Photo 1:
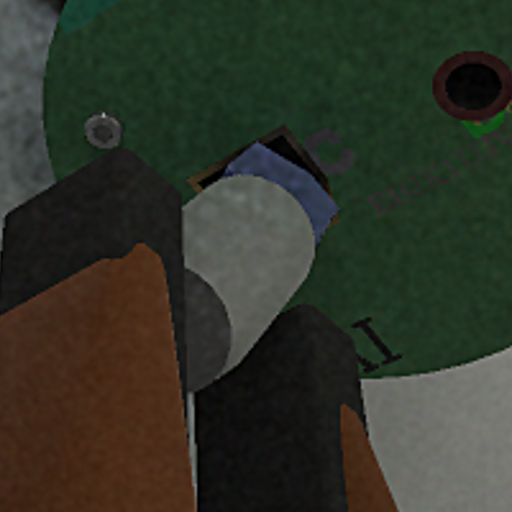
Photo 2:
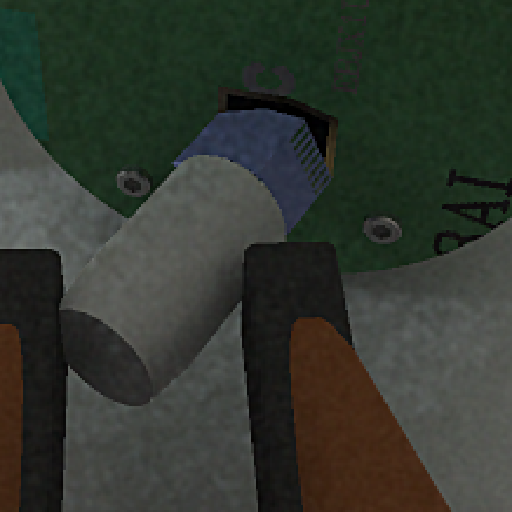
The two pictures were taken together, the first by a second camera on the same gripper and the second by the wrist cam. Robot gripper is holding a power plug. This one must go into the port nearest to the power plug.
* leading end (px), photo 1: (278, 209)
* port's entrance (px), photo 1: (270, 196)
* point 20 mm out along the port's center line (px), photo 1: (249, 299)
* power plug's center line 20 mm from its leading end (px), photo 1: (223, 267)
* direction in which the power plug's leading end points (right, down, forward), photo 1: [0.40, -0.22, 0.89]
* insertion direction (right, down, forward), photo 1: [0.21, -0.48, 0.85]
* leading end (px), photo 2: (278, 149)
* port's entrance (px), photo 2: (275, 140)
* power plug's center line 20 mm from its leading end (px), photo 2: (187, 255)
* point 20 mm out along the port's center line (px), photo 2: (240, 260)
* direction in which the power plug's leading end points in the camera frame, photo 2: [0.59, -0.57, 0.57]
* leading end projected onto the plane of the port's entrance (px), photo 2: (282, 135)
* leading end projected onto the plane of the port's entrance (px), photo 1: (280, 197)
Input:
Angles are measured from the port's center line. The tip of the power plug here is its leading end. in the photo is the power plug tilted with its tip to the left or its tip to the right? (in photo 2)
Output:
right
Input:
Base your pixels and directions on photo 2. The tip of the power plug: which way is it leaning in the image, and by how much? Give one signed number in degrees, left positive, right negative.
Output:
-18°
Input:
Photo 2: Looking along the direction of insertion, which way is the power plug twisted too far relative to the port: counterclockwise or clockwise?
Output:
counterclockwise
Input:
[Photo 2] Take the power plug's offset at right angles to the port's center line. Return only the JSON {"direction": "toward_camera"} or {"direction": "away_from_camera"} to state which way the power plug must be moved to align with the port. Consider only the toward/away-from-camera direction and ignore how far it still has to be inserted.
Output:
{"direction": "away_from_camera"}
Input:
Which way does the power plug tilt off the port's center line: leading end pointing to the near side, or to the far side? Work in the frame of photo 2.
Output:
near side
